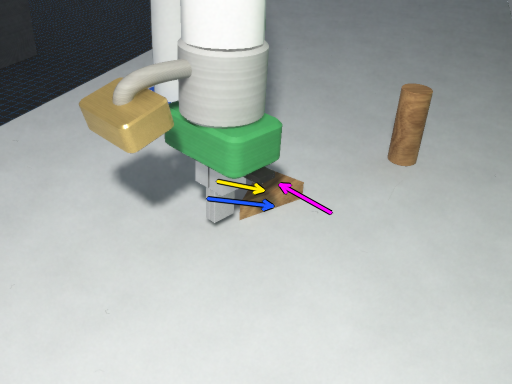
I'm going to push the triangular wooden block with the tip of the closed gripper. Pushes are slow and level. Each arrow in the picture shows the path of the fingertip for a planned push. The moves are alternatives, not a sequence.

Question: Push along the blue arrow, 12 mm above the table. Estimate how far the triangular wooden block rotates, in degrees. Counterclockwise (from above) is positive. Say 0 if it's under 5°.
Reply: 48

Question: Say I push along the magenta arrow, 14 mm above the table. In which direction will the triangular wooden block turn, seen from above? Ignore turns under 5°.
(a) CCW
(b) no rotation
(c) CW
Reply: a
